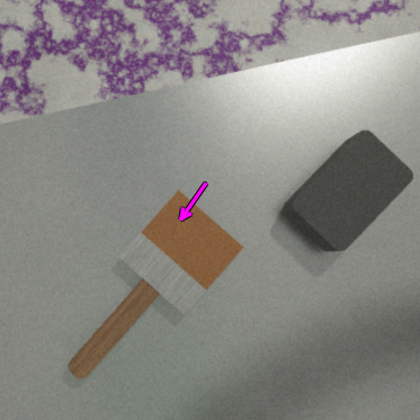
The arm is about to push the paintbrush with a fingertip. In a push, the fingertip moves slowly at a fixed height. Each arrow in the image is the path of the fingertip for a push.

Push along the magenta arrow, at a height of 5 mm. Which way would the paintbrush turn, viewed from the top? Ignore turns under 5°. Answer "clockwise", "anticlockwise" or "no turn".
no turn
